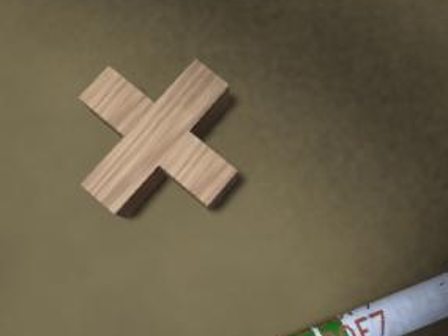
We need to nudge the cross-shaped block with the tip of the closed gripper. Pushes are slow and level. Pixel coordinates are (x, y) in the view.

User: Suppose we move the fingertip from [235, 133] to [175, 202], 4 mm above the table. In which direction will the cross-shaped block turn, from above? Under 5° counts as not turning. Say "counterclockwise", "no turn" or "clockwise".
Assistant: clockwise
